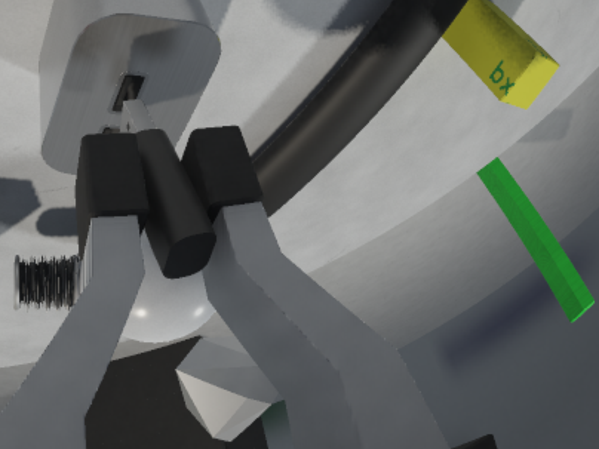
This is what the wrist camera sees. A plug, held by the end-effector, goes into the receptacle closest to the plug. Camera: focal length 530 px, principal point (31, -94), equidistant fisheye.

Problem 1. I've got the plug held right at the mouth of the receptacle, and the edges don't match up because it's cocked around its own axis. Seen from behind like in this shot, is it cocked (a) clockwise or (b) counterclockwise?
b

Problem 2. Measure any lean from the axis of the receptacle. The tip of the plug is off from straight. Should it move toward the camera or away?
toward

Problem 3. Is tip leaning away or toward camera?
away

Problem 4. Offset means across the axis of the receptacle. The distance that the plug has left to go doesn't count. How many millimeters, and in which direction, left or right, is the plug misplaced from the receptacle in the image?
0.8 mm, left

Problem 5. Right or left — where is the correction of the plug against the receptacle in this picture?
Right

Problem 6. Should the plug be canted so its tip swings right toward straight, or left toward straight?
Right
